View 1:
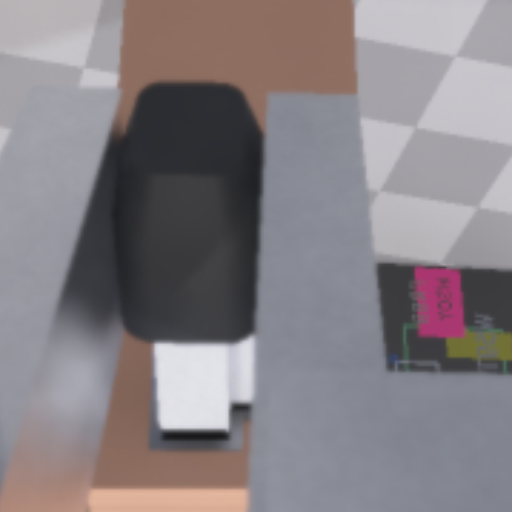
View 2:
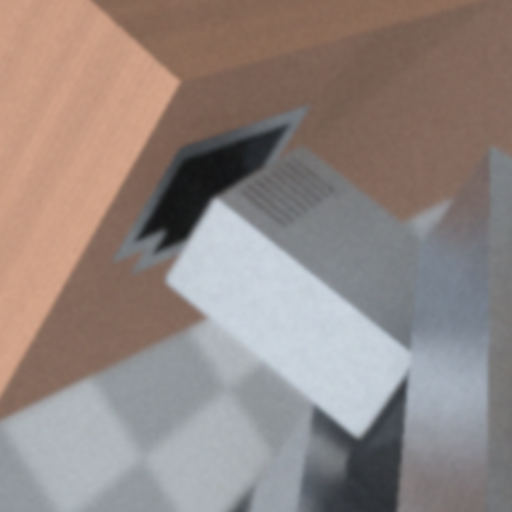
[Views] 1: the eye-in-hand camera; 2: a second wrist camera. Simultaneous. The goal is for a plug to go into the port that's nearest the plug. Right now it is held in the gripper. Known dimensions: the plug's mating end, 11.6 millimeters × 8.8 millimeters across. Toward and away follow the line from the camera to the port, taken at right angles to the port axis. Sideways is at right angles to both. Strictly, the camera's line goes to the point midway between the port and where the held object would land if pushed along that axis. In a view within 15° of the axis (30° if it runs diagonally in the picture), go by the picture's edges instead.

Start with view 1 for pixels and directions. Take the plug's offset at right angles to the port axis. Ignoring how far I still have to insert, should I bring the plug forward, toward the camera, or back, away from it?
I should bring it back.
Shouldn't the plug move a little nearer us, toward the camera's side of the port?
No
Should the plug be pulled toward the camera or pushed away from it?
pushed
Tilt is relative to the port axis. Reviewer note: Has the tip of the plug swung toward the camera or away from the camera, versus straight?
The tip has swung 8° toward the camera.
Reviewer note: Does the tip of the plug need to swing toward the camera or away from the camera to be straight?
The tip needs to swing 8° away from the camera.
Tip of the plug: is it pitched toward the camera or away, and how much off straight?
Toward, 8°
